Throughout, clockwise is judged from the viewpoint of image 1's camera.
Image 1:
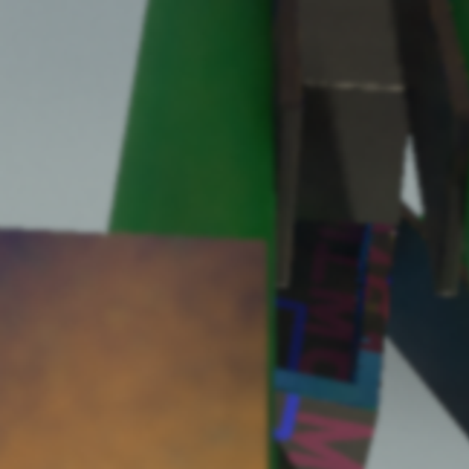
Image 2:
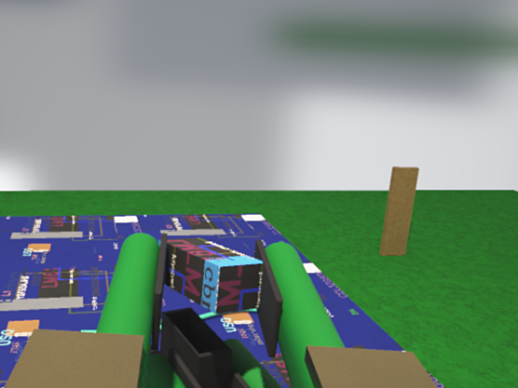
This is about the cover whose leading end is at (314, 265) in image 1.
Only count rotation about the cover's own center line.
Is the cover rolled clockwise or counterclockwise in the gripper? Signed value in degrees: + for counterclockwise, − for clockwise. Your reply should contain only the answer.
-30.8
